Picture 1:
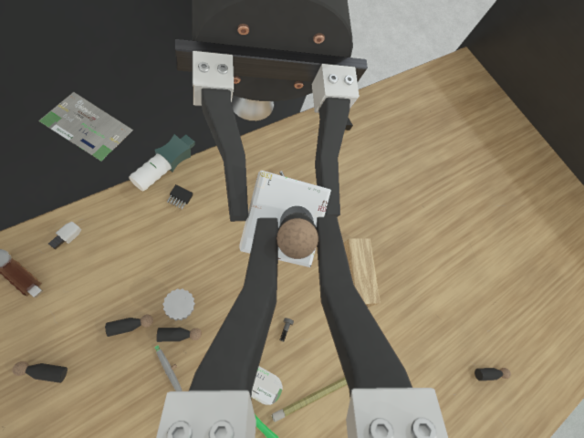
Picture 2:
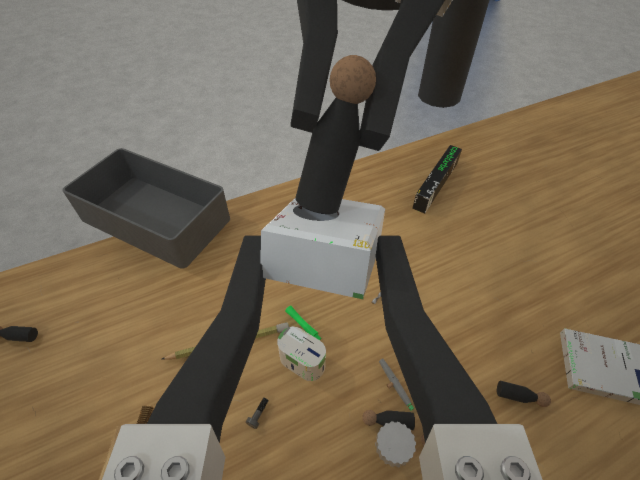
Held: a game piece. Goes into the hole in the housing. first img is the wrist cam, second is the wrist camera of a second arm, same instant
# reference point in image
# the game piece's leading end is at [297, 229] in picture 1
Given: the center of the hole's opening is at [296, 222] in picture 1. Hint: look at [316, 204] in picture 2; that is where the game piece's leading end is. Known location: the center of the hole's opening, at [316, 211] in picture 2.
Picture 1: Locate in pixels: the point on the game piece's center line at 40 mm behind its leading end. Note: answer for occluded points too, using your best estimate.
[297, 240]
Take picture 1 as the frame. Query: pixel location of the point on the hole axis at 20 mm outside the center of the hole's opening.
[307, 227]
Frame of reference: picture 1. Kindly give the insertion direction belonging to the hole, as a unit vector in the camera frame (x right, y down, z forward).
[-0.17, -0.06, 0.98]
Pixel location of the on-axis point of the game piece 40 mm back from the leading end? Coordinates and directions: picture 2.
[356, 67]
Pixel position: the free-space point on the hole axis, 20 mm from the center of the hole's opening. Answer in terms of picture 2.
[321, 144]
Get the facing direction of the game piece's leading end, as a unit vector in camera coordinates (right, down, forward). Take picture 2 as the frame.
[-0.27, 0.87, 0.42]
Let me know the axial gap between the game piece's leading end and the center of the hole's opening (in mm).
1.3 mm
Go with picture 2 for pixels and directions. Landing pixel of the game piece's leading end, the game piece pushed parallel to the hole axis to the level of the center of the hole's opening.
[316, 208]
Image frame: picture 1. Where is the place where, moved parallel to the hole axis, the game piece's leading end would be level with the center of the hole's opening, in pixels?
[296, 228]
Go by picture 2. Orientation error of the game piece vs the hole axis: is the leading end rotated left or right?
Left
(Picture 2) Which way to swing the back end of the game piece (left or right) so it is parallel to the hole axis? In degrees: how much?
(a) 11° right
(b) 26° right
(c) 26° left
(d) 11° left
d
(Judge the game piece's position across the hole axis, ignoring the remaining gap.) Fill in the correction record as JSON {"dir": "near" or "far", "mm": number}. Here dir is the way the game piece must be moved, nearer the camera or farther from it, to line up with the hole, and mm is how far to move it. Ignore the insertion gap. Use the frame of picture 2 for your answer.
{"dir": "near", "mm": 2.4}
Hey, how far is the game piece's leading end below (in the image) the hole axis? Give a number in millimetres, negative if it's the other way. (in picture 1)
2.4
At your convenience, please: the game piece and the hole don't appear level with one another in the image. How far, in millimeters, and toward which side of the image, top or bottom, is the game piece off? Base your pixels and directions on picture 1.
Toward the bottom, 2.4 mm
